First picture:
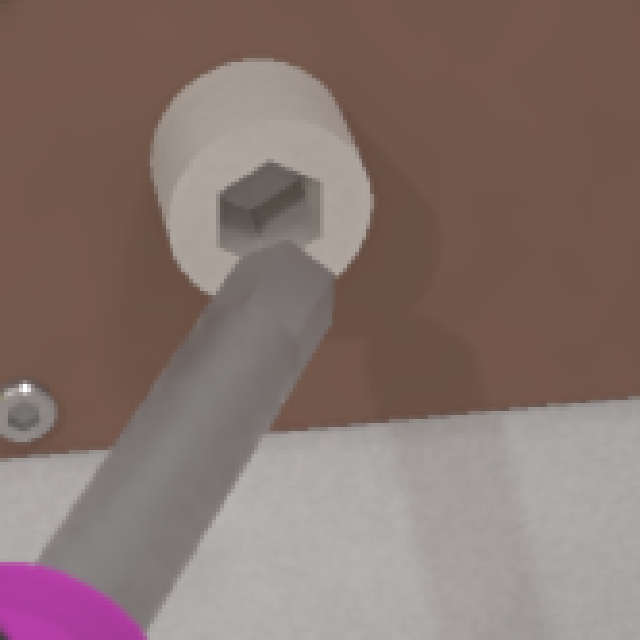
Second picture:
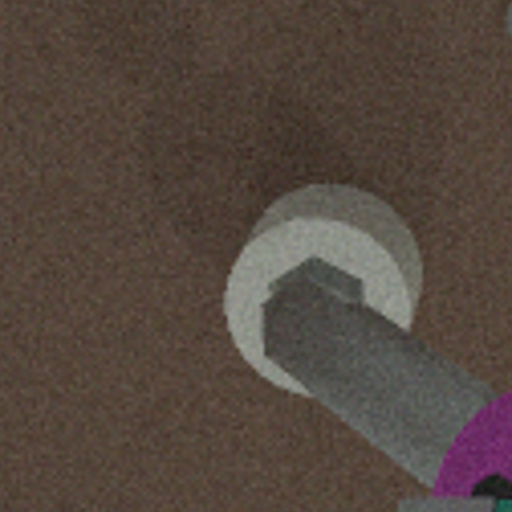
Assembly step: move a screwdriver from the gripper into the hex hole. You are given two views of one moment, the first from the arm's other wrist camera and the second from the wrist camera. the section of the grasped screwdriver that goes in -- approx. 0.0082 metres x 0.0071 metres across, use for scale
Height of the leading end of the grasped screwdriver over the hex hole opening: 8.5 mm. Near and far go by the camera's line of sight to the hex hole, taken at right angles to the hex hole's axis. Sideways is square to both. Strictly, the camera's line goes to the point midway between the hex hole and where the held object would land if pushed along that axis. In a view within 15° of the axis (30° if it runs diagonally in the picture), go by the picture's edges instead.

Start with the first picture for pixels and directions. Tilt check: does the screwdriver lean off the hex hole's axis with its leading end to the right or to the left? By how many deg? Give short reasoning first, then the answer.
Leading end at (287, 286)
30 mm back along its center line: (145, 511)
If it were straight, that would be at (364, 512)
The difference has a component of 207.1 px to the left
At about 15.78 px/mm, that's 207.1 / 15.78 = 13.1 mm
Its rear end leans asin(13.1 / 30) = 26° that way, so its leading end points to the right
Final answer: Right, 26°

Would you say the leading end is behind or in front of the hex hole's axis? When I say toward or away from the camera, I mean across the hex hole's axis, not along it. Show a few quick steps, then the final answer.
The first picture: leading end at (287, 286), hex hole at (269, 215)
The second picture: leading end at (302, 322), hex hole at (317, 308)
Let g be the gap along the axis, d the offset away from the first picture's camera, and s the offset to the right in the first picture
s ≈ -0.4 mm
In the first picture it looks 5.3 mm out along the axis: 0.48 g + 0.88 d = 5.3
In the second picture it looks 1.5 mm out along the axis: 0.33 g - 0.69 d + 0.65 s = 1.5
Solving: g = 8.4 mm, d = 1.5 mm
Final answer: Behind

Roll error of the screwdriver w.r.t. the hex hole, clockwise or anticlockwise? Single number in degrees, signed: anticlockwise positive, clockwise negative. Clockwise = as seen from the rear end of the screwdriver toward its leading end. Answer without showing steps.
-2
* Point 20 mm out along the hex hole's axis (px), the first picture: (315, 347)
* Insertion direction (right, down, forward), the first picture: [-0.03, -0.61, 0.79]
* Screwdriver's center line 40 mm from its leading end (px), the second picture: (498, 465)
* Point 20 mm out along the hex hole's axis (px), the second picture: (285, 387)
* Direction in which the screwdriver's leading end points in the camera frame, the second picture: [-0.45, -0.31, 0.84]
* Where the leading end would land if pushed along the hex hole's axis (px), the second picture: (316, 291)
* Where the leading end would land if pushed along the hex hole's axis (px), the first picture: (269, 233)
